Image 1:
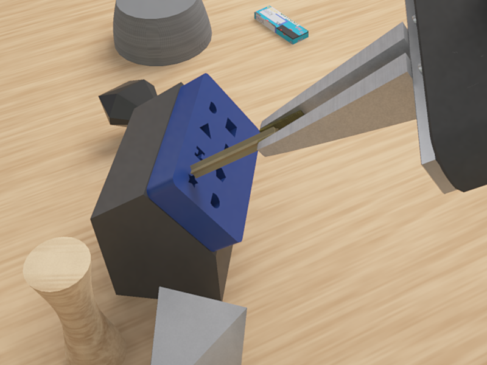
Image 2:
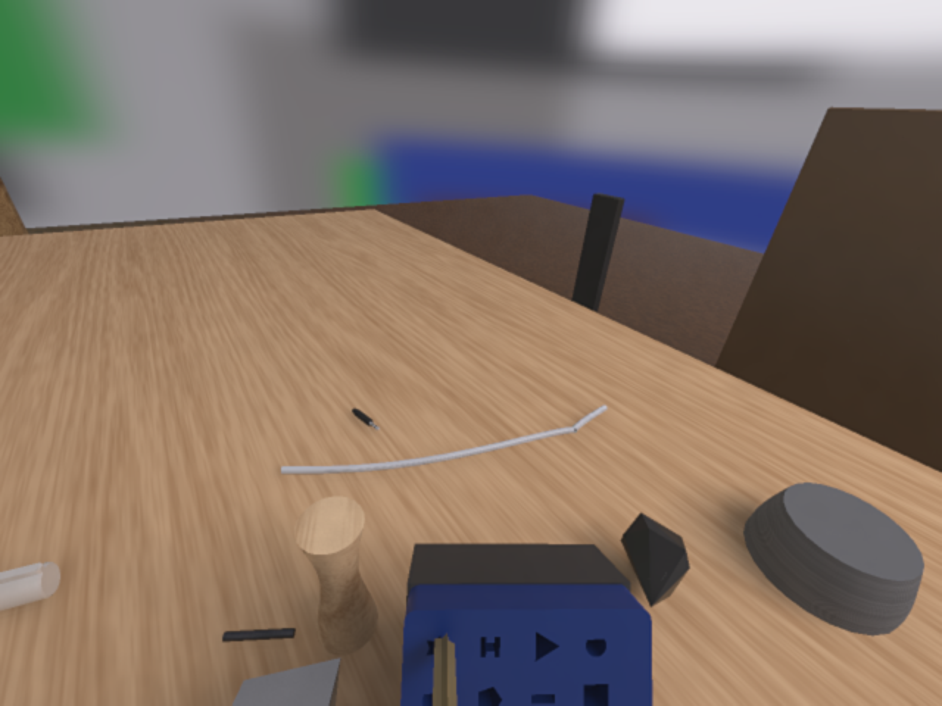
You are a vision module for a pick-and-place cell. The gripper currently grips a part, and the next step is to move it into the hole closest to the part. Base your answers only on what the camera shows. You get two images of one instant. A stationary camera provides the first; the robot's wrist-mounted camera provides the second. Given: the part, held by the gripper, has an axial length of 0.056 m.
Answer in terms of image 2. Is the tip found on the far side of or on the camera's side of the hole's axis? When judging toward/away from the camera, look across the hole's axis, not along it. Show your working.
Image 2: tip at [443, 644], hole at [436, 647]
Image 1: tip at [194, 171], hole at [192, 180]
Let g be the gap along the axis, d the offset away from image 2's camera, and s the offset to the right in image 2
s ≈ 2.8 mm
In image 2 it looks -1.1 mm out along the axis: 0.52 g + 0.85 d - 0.01 s = -1.1
In image 1 it looks 2.6 mm out along the axis: 0.81 g + 0.35 d + 0.47 s = 2.6
Solving: g = 2.9 mm, d = -3.0 mm
Final answer: Camera's side
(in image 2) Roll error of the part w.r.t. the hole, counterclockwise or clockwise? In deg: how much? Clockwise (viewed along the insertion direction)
Counterclockwise, 2°
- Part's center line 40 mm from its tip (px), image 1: [251, 145]
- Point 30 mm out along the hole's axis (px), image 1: [235, 161]
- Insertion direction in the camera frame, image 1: [-0.79, 0.33, 0.52]
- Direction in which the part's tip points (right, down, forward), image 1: [-0.79, 0.33, 0.52]
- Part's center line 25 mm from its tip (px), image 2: [443, 694]
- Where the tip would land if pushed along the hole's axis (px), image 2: [443, 639]
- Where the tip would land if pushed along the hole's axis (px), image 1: [190, 173]
